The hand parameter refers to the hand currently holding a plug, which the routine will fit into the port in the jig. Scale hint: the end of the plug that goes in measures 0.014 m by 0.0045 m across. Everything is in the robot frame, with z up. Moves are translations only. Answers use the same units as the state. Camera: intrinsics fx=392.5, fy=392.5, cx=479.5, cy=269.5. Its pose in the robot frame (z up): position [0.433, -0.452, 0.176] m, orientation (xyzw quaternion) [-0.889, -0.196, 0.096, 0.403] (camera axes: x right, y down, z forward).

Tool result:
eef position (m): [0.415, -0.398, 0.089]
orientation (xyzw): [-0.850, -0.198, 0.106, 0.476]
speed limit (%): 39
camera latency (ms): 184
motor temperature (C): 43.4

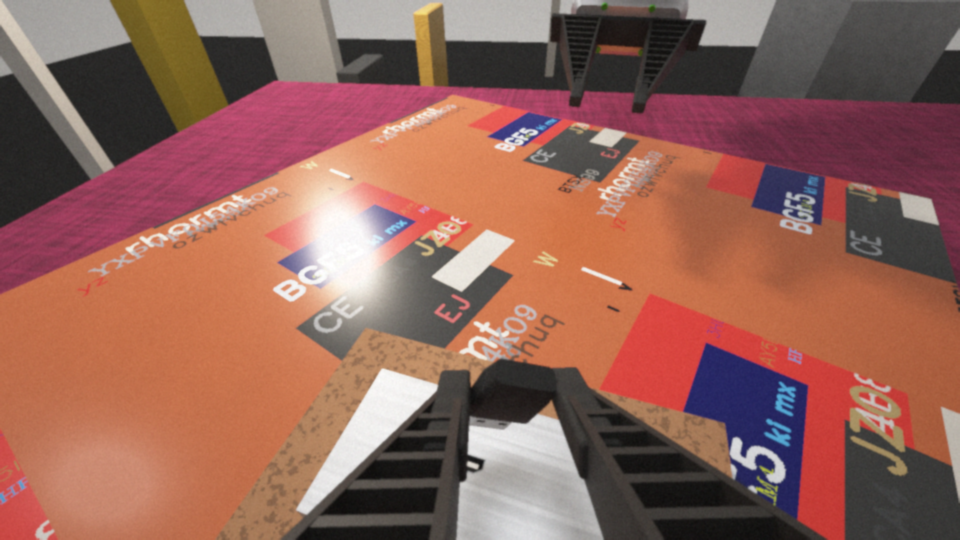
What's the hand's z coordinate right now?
0.089 m

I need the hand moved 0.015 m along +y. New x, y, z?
[0.415, -0.383, 0.089]
